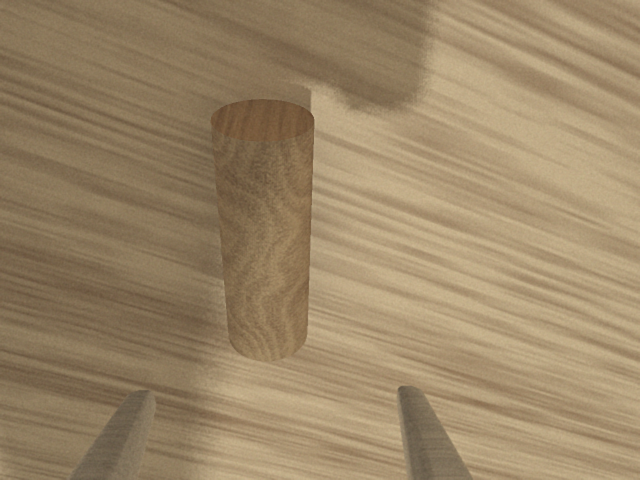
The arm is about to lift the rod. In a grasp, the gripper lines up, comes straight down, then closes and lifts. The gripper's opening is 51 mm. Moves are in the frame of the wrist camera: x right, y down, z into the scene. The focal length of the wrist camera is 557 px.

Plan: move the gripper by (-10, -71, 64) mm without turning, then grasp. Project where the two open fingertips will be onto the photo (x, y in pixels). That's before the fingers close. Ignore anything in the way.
(182, 125) and (339, 123)

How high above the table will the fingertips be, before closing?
15 mm

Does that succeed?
Yes

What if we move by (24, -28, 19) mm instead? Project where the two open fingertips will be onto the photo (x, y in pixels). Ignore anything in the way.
(277, 260) and (486, 256)

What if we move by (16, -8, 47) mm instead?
(258, 327) and (430, 324)

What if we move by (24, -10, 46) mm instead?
(284, 317) and (458, 315)

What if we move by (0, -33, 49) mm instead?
(203, 239) and (374, 236)
